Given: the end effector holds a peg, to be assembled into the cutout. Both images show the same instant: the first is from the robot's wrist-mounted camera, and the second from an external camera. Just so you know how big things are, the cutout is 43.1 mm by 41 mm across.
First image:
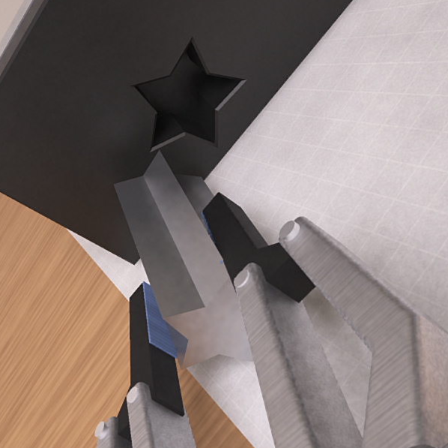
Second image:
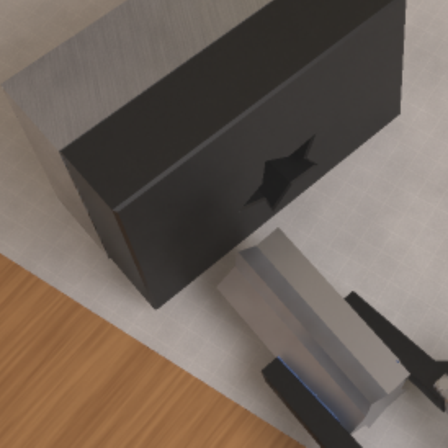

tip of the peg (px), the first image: (157, 193)
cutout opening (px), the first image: (187, 102)
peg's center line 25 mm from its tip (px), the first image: (172, 225)
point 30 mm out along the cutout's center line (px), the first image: (209, 127)
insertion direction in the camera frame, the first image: [-0.11, -0.55, 0.83]
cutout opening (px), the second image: (283, 176)
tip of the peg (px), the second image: (251, 259)
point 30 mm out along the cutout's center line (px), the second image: (329, 223)
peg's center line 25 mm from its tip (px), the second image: (289, 302)
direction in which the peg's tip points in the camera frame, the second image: [-0.66, -0.64, 0.39]
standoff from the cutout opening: 18.2 mm
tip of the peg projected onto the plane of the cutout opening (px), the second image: (224, 229)
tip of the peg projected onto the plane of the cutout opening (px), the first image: (147, 175)

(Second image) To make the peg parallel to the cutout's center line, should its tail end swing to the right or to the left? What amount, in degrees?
right, 1 degree

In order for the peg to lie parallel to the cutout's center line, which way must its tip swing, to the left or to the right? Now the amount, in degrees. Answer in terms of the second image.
left, 1 degree

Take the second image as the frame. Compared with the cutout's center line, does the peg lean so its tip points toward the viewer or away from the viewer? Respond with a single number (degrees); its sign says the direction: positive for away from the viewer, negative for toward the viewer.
-2

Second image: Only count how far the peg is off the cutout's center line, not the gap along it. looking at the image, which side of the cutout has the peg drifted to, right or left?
left

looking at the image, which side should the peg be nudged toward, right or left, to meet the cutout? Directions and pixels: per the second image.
right

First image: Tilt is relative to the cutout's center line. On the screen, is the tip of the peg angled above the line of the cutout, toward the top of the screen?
Yes

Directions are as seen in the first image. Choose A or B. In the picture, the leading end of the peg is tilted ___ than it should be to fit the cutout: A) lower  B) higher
B
